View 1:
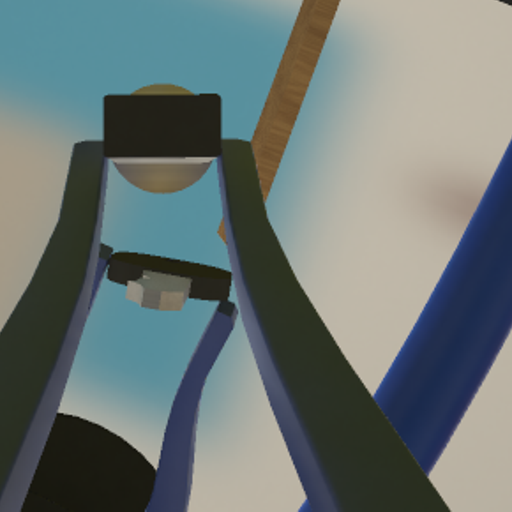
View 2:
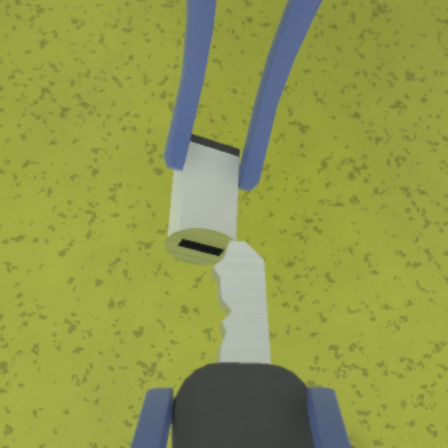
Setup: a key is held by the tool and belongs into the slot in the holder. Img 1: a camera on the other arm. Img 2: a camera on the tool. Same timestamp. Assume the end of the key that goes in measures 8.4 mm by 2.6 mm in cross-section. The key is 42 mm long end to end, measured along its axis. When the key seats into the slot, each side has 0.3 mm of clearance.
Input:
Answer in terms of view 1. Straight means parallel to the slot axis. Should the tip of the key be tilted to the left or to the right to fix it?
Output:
The tip should be tilted to the right.
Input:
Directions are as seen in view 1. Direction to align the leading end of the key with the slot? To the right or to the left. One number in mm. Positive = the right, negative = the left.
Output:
2
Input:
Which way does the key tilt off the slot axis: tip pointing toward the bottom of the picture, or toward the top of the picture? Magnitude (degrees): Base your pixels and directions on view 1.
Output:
0.5° down
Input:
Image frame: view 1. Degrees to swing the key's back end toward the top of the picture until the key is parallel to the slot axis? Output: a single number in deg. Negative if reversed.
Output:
-0.5
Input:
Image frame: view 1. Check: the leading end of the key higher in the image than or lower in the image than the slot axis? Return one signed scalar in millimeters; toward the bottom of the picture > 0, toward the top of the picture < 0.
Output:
22
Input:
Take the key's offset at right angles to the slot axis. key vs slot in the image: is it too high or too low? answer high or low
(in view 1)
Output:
low
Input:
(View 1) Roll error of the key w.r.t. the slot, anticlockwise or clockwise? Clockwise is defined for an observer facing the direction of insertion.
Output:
Anticlockwise
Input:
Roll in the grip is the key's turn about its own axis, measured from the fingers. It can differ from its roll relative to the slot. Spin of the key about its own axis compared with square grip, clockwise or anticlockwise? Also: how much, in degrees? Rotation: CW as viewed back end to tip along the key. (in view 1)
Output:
14.1° clockwise
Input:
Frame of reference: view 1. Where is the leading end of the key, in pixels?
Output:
x=151, y=299
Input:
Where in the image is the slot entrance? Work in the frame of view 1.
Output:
x=162, y=138
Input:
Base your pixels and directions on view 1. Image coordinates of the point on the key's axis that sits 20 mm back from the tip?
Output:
x=164, y=282
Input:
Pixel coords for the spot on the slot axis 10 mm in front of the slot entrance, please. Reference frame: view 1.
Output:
x=162, y=142
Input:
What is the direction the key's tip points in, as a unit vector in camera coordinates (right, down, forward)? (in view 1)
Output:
[-0.08, -0.13, -0.99]
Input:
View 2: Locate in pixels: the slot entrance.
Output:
x=201, y=247
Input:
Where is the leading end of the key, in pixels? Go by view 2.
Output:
x=235, y=244
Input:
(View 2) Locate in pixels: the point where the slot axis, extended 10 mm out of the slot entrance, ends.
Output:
x=198, y=292
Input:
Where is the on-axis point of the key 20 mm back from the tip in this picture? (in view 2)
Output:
x=241, y=361
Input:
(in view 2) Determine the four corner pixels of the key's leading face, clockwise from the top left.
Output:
x=230, y=240, x=245, y=241, x=241, y=249, x=226, y=248
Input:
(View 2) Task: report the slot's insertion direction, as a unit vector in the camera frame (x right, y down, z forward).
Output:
[0.03, -0.92, 0.39]
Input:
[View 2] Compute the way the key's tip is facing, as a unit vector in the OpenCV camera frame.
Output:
[-0.05, -0.94, 0.34]
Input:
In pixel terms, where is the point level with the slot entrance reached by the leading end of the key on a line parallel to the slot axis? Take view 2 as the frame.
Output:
x=238, y=186
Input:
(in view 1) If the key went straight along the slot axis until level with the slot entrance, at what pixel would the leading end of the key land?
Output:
x=150, y=310
